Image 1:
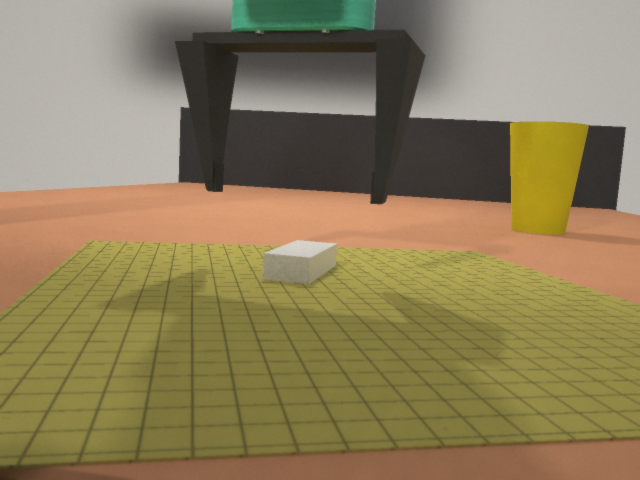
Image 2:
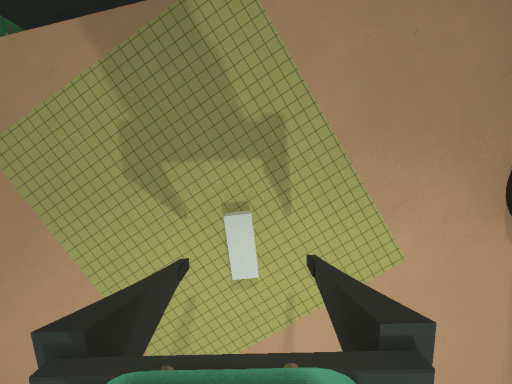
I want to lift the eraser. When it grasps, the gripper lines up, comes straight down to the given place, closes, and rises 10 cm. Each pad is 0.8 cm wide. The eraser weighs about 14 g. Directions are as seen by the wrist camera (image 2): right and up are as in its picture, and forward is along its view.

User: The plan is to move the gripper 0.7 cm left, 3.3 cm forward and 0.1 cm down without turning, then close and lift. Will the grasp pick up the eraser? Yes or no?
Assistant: Yes
